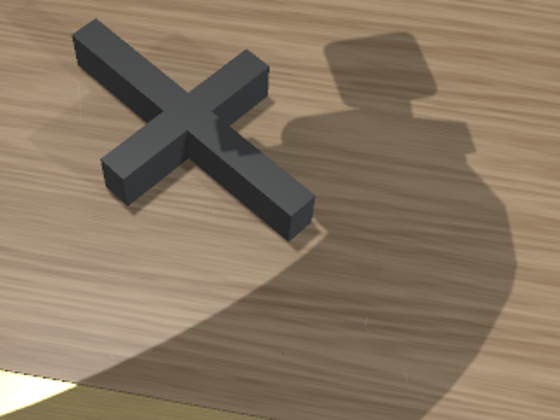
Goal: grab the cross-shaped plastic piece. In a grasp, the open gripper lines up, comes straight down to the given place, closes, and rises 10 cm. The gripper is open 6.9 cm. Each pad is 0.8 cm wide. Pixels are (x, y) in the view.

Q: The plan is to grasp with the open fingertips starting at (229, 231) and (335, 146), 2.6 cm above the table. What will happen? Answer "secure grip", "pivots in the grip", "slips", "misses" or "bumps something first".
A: misses
